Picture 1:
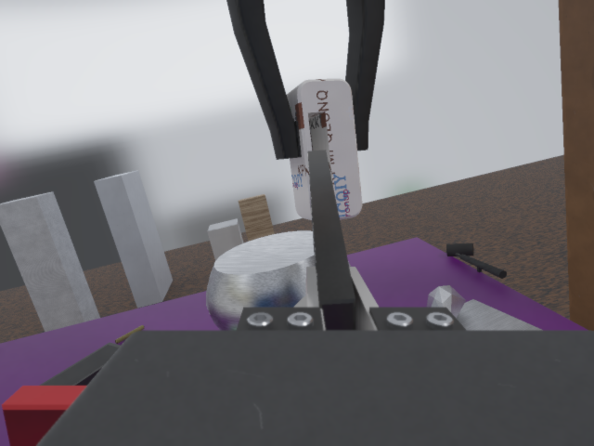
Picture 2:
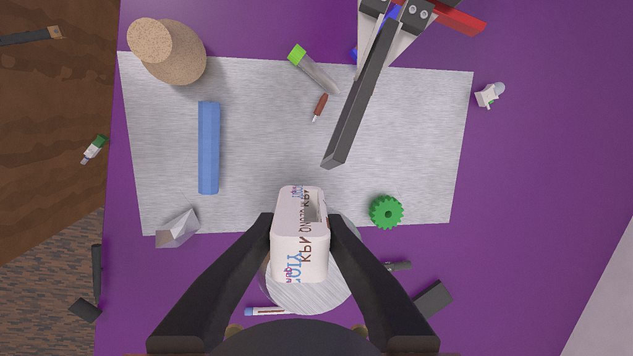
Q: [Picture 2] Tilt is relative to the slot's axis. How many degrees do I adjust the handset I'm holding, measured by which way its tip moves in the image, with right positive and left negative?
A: 18°

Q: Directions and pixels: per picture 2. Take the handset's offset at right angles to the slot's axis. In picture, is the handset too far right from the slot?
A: Yes

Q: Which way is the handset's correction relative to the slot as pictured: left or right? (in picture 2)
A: Left

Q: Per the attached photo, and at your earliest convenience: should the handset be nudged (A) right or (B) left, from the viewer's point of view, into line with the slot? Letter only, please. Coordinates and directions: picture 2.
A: B

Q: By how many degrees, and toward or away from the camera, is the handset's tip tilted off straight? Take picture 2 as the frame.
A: 25 degrees, toward the camera.

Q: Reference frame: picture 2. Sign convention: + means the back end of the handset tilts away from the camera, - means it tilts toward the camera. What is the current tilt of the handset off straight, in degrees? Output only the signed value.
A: +25

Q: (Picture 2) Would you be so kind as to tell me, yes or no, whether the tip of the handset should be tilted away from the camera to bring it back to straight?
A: Yes

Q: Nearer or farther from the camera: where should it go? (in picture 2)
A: nearer

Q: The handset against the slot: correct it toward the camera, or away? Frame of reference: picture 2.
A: toward the camera

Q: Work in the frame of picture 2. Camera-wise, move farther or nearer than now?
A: Nearer
